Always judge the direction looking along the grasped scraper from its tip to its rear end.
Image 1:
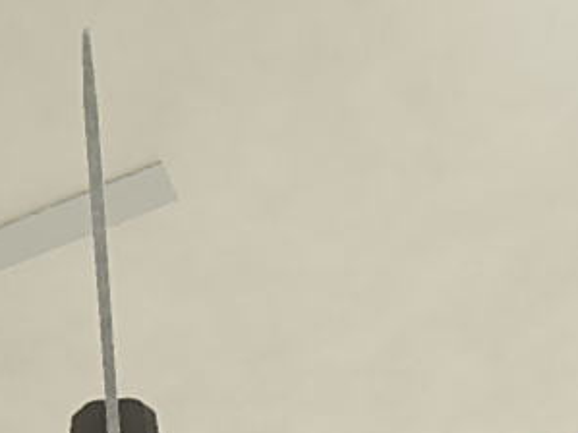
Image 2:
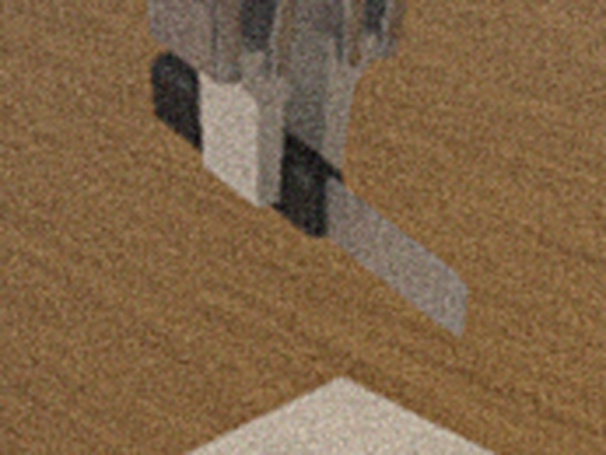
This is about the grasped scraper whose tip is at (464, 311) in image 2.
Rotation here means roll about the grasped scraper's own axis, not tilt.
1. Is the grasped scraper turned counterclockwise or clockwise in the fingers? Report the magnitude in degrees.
Counterclockwise, 5.1 degrees

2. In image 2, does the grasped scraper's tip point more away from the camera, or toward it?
Toward
